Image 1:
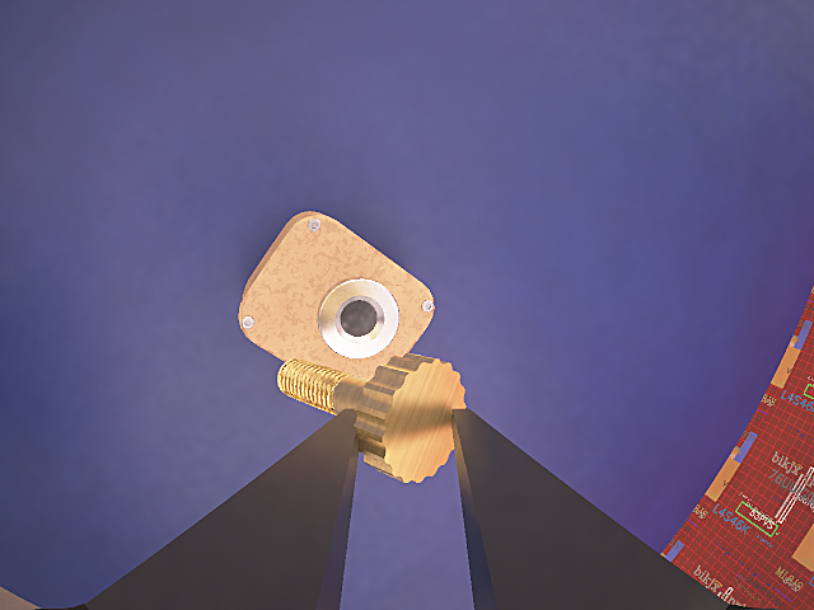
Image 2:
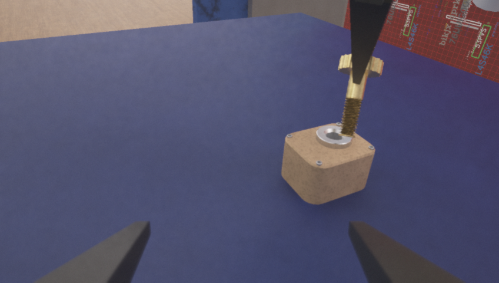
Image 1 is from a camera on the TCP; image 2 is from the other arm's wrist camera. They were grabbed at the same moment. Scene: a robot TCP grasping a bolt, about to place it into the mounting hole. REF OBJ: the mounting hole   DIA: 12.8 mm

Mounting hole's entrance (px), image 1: (359, 320)
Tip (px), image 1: (292, 376)
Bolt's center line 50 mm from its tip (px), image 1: (417, 419)
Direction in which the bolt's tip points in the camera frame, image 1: [-0.74, -0.08, 0.67]
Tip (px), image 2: (346, 136)
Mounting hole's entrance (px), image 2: (334, 134)
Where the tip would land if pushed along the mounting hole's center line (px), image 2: (342, 153)
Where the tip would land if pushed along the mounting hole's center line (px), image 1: (290, 360)
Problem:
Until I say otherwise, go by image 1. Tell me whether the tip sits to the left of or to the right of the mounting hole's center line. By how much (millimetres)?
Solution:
Left, 26.5 mm
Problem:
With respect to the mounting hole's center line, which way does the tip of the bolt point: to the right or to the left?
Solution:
Left
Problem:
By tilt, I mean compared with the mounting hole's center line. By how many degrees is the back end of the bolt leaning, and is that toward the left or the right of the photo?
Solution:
31.5°, toward the right.
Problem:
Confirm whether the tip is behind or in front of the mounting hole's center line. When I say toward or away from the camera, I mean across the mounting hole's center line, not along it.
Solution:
Behind
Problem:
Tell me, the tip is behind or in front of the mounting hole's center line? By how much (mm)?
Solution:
Behind, 4.6 mm
